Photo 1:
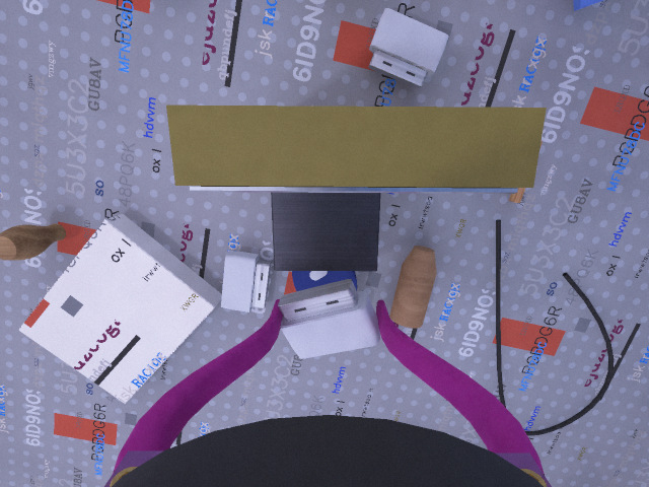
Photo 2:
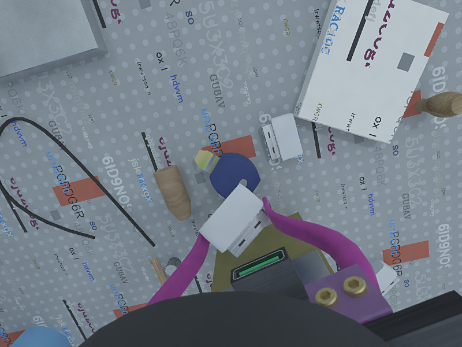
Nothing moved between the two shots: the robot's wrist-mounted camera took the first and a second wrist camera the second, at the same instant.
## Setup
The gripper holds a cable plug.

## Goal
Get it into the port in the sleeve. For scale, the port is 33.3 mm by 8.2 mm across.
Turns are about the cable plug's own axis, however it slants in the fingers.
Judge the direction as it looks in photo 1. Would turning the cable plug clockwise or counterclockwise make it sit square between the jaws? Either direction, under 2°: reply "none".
Counterclockwise
